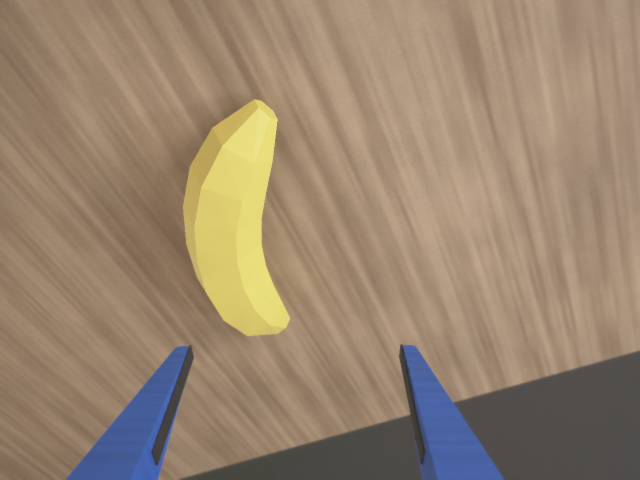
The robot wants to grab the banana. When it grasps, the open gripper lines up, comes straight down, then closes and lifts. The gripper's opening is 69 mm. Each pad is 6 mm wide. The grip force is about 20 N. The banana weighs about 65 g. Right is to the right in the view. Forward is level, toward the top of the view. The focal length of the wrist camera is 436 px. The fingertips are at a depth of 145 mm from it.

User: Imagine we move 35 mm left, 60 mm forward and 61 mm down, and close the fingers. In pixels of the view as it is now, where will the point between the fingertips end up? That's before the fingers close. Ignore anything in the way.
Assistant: (208, 118)

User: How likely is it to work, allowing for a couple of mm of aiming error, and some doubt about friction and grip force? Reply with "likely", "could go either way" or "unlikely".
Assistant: unlikely

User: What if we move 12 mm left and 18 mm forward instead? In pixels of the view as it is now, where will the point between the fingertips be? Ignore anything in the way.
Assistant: (256, 308)

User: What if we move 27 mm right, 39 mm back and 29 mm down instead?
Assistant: (364, 367)
